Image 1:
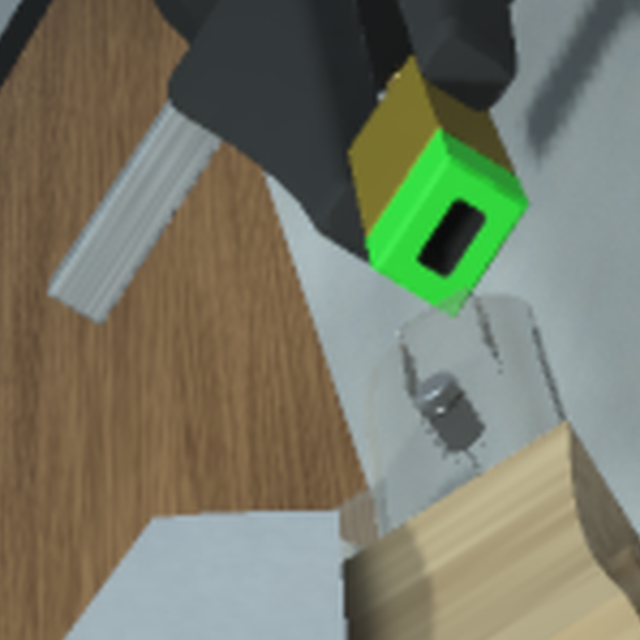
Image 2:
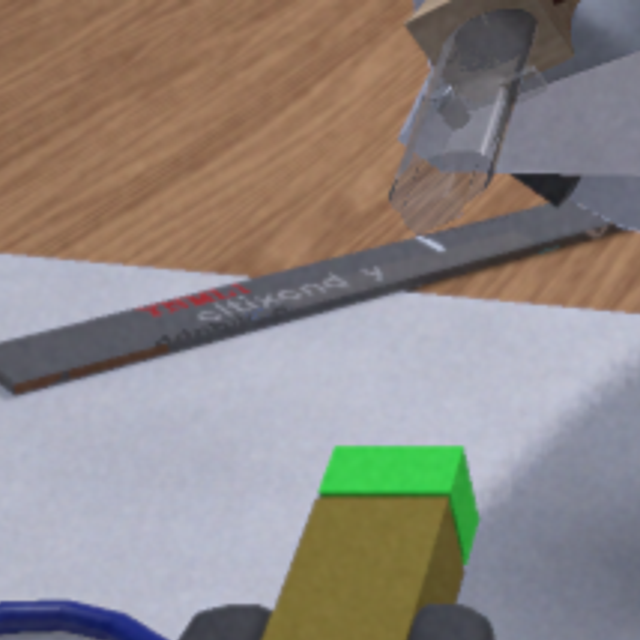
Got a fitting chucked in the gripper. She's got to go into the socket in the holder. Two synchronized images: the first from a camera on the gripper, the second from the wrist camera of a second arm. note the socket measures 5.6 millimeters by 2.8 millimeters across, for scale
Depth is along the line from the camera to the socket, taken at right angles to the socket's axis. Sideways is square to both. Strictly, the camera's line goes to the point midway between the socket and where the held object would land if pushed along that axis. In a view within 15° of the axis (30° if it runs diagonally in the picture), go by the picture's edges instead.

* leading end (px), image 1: (442, 322)
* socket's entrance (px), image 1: (451, 238)
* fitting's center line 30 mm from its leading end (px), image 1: (495, 578)
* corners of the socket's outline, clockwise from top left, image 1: (456, 196), (488, 216), (447, 279), (415, 260)
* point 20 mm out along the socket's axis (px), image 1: (487, 351)
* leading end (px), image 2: (430, 216)
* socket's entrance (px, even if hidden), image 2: (409, 479)
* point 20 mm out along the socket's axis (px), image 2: (455, 338)
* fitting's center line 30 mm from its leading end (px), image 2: (487, 47)
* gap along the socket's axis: 29.1 mm
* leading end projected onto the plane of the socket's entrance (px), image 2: (358, 412)
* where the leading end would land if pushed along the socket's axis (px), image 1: (398, 162)

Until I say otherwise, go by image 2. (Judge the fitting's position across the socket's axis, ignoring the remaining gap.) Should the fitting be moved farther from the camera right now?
Yes

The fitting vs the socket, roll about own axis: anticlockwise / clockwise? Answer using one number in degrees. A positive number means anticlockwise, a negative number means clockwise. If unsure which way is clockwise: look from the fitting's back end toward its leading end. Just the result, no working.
-26

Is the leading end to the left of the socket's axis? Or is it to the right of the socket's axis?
left

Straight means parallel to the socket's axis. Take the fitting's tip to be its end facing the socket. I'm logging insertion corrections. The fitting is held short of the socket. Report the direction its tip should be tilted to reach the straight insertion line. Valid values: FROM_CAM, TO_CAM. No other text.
TO_CAM

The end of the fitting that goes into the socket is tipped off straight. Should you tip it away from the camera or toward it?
toward

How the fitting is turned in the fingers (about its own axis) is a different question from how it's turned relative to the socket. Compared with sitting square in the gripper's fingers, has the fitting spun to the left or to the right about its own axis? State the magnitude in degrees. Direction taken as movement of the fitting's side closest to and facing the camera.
right, 32°

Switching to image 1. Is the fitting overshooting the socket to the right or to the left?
left

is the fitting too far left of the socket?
yes
